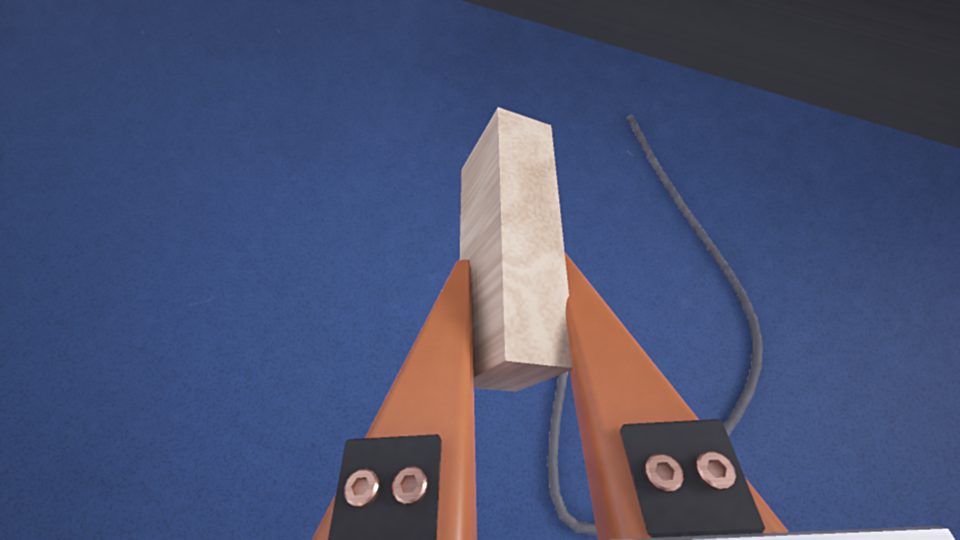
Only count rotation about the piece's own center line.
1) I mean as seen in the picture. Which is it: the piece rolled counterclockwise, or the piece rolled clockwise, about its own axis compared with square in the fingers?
Clockwise

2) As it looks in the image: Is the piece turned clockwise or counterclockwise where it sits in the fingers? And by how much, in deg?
27° clockwise
